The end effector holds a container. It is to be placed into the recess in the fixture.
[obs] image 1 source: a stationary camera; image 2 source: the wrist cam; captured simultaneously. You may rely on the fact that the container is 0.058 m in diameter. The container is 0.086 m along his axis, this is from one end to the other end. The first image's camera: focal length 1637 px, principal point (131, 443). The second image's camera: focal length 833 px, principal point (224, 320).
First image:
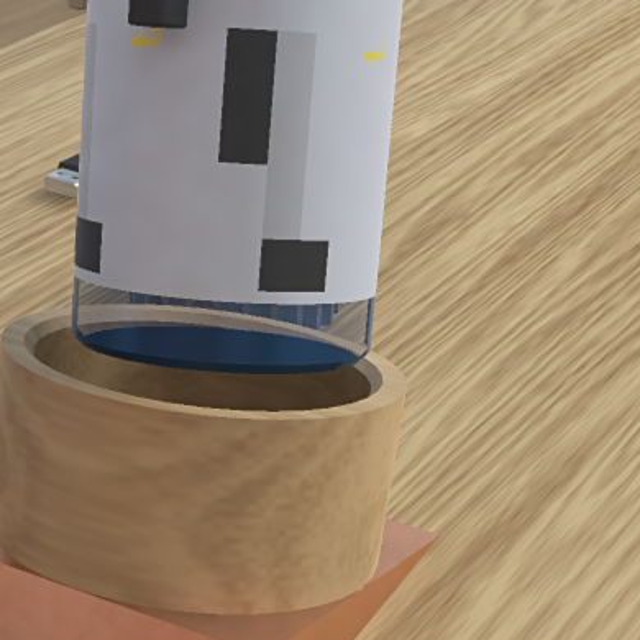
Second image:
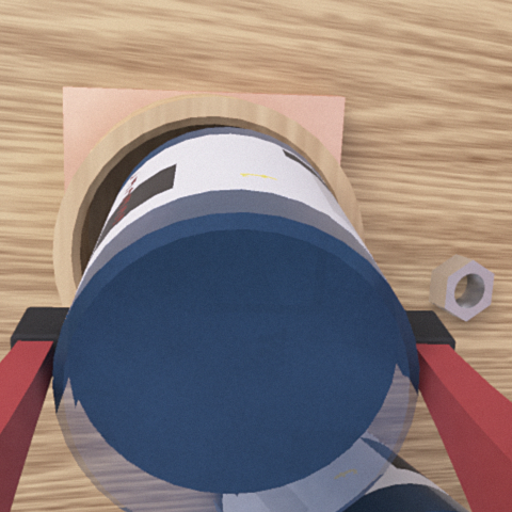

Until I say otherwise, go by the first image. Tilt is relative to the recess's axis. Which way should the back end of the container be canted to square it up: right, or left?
It should be canted right.

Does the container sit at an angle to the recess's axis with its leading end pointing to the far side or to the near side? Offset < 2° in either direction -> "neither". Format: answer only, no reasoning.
Near side

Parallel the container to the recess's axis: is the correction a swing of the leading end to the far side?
Yes

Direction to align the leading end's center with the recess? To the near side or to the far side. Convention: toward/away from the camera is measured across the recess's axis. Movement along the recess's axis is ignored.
Far side

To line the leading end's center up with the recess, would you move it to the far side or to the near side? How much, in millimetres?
4.8 mm to the far side
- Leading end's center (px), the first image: (219, 348)
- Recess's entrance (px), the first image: (203, 355)
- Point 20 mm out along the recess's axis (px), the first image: (215, 256)
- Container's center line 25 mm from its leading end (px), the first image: (228, 219)
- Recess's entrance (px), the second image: (211, 258)
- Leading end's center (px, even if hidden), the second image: (224, 242)
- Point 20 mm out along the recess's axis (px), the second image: (217, 276)
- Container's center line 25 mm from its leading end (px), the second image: (226, 273)
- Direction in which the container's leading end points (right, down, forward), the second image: [-0.02, -0.37, 0.93]
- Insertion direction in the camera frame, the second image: [-0.09, -0.28, 0.96]
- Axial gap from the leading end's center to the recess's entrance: 3.1 mm
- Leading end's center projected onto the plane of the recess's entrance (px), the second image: (223, 240)
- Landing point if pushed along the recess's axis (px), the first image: (217, 363)
